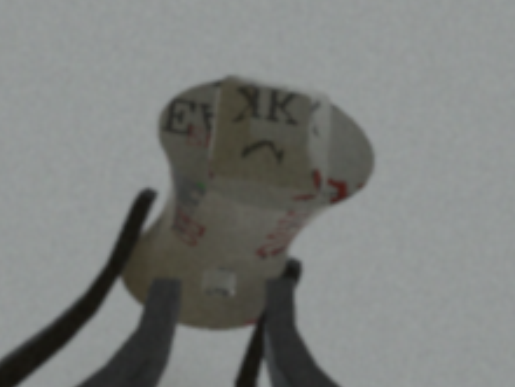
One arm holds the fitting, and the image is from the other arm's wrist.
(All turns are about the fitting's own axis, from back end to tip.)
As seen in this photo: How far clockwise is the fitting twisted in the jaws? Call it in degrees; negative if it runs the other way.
-18
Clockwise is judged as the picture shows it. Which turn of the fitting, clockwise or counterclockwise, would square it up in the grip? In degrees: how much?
clockwise, 18°
